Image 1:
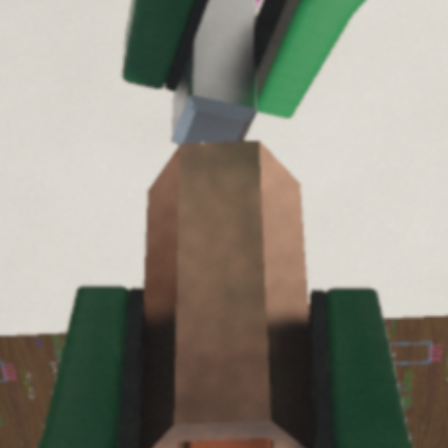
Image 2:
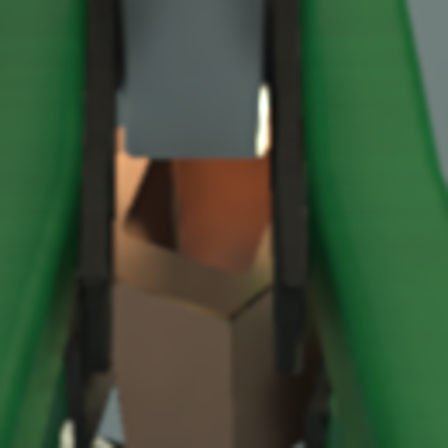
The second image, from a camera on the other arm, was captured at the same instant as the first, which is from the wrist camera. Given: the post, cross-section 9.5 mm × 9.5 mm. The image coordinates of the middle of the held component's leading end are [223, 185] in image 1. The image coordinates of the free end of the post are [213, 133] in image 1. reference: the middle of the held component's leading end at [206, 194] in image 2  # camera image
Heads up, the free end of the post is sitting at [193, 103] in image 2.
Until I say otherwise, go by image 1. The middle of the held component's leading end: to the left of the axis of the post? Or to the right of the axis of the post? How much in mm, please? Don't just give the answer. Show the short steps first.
Leading end at [223, 185], post at [213, 133]
Gap along the axis ≈ 10.4 mm
Pushed straight on, it lands at [224, 126]
Its miss has a component of 10.8 px to the right
Scale that way ≈ 7.61 px/mm
Offset = 10.8 / 7.61 = 1.4 mm
Answer: Right, 1.4 mm
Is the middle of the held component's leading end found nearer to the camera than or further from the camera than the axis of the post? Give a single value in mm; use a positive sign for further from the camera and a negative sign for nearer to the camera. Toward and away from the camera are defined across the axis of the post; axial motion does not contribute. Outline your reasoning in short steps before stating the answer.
Image 1: leading end at [223, 185], post at [213, 133]
Image 2: leading end at [206, 194], post at [193, 103]
Let g be the gap along the axis, d the offset away from image 1's camera, and s the offset to the right in image 1
s ≈ 1.4 mm
In image 1 it looks 6.4 mm out along the axis: 0.72 g + 0.7 d = 6.4
In image 2 it looks 6.4 mm out along the axis: 0.47 g - 0.85 d + 0.25 s = 6.4
Solving: g = 10.3 mm, d = -1.4 mm
Answer: -1.4
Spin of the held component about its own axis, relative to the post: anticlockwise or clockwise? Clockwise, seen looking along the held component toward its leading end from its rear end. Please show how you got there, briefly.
Across its leading end, its midline runs from [152, 188] to [295, 181]
Matched to the post, that would run from [154, 171] to [291, 198]
So it's rolled about 21° anticlockwise
Answer: Anticlockwise
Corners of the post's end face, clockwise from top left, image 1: [193, 106], [251, 119], [232, 159], [176, 147]
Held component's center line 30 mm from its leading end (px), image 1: [226, 392]
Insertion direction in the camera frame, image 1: [0.02, -0.72, 0.69]
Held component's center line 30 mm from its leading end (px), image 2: [213, 350]
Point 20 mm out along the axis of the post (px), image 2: [193, 229]
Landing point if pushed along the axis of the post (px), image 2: [207, 126]
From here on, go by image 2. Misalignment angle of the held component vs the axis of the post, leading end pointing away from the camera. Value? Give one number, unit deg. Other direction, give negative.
-1
